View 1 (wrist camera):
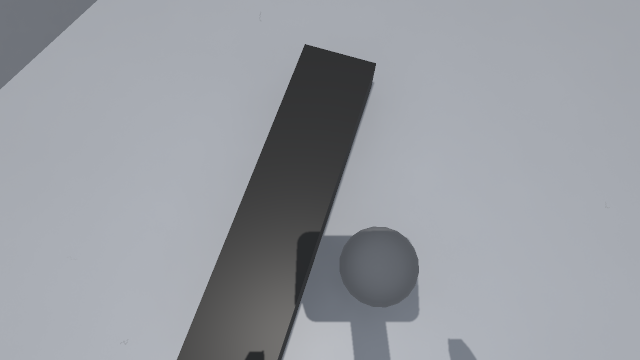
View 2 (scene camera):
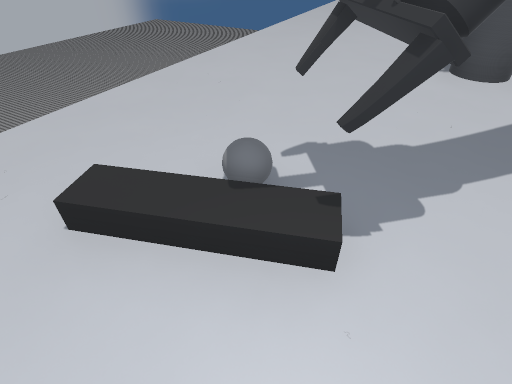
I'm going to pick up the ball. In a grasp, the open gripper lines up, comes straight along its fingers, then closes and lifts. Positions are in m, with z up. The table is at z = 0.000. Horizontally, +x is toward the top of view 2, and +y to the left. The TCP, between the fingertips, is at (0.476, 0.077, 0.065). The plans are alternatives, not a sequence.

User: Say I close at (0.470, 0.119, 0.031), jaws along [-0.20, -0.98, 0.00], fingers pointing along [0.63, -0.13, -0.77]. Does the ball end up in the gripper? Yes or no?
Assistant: No

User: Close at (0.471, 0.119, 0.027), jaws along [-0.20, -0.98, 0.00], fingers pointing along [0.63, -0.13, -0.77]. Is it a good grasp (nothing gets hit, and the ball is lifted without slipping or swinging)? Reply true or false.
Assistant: false

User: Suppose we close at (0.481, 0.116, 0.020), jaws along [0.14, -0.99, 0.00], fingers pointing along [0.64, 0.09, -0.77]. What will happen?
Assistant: It's held firmly, and lifts cleanly.

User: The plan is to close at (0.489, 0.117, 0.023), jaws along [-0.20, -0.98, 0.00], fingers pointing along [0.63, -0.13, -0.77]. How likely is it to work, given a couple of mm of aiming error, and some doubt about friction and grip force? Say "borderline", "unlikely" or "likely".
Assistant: likely

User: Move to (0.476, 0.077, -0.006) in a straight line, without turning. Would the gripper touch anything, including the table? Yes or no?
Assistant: Yes
